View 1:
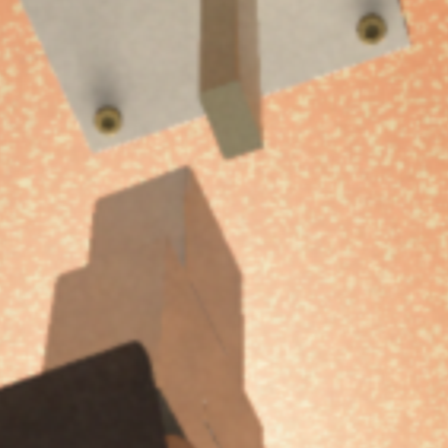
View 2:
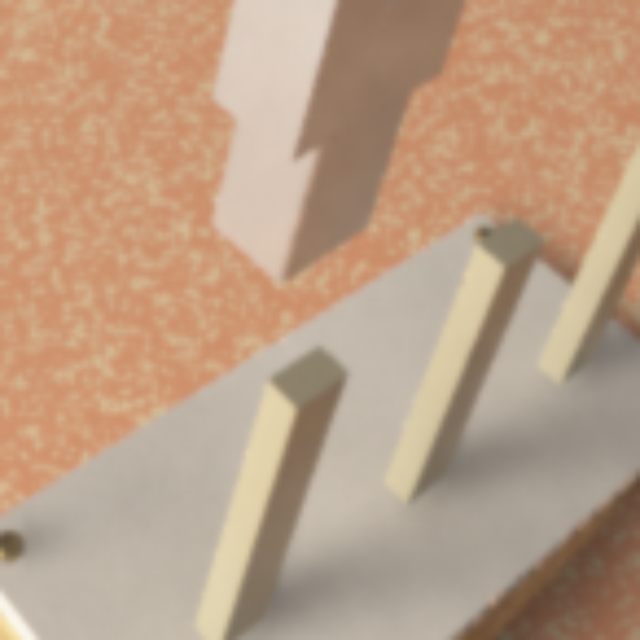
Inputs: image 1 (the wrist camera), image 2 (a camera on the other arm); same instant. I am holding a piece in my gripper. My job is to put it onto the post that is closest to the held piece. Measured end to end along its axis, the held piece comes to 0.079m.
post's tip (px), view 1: [231, 121]
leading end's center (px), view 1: [170, 239]
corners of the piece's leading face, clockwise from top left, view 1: [91, 199], [190, 161], [245, 278], [151, 310]
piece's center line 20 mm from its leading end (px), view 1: [165, 335]
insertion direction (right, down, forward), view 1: [0.00, -0.68, 0.74]
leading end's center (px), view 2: [290, 225]
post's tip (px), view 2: [308, 376]
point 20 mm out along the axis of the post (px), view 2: [341, 274]
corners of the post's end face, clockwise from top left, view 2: [267, 379], [320, 344], [350, 373], [297, 409]
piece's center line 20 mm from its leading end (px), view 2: [323, 109]
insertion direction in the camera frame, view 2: [-0.16, 0.81, 0.57]
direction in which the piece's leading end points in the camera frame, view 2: [-0.16, 0.81, 0.57]
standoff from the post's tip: 22 mm
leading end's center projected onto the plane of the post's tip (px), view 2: [258, 338]
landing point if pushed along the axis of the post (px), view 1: [174, 150]

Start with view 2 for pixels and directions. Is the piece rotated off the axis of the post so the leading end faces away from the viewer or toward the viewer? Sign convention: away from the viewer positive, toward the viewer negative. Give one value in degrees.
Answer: 0

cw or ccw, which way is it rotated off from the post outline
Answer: ccw

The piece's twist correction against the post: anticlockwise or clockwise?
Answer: The twist correction is clockwise.

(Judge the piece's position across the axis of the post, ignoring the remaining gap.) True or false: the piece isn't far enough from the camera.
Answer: False
